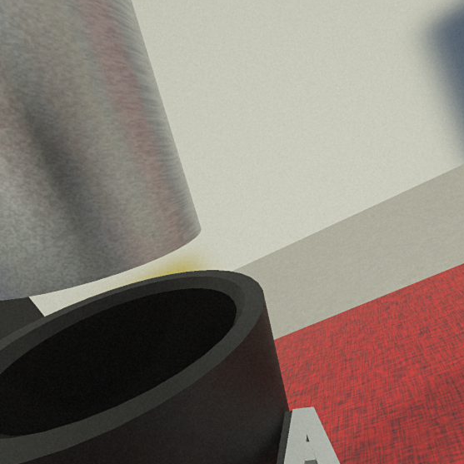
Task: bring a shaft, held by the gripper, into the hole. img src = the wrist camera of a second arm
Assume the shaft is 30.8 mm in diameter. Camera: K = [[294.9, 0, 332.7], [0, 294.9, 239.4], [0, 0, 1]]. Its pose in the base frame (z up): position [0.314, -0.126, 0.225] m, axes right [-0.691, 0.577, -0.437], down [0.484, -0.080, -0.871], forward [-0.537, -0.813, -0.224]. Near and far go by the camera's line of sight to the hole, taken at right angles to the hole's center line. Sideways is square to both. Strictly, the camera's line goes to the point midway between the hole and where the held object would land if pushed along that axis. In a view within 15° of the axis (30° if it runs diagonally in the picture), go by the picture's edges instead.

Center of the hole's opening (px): (126, 328)
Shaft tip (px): (106, 251)
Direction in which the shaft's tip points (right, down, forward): [0.14, 0.93, 0.34]
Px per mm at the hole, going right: 7.4
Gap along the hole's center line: 12.7 mm
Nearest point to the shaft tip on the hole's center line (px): (99, 259)
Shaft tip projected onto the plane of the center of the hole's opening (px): (131, 315)
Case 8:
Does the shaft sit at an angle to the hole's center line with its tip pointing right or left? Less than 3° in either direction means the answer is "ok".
ok
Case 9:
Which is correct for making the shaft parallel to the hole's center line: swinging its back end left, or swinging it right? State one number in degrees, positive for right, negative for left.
+2
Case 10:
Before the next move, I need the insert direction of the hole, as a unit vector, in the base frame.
[0.21, -0.26, -0.94]
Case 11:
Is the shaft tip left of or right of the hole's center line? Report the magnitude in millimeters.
Right, 1.2 mm
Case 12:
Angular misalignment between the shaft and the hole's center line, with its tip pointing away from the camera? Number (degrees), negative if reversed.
+1
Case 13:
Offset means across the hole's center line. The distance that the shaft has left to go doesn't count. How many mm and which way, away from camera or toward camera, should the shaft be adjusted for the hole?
4.6 mm toward the camera.
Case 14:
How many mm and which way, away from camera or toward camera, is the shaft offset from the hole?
4.6 mm away from the camera.
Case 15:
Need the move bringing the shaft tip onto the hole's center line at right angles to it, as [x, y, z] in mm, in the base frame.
[1.3, 4.5, -0.9]
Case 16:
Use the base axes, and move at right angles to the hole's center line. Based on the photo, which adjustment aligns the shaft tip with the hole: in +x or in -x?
+x
